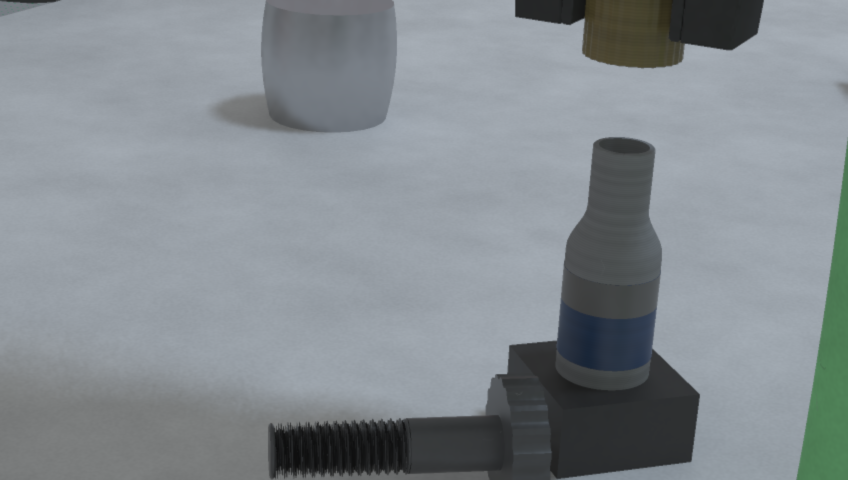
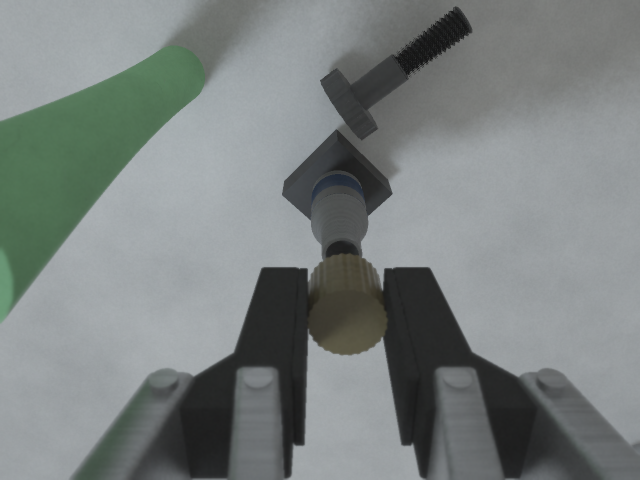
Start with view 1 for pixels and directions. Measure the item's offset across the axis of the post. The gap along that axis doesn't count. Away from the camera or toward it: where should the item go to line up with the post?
Away from it
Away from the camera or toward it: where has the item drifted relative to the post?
Toward it
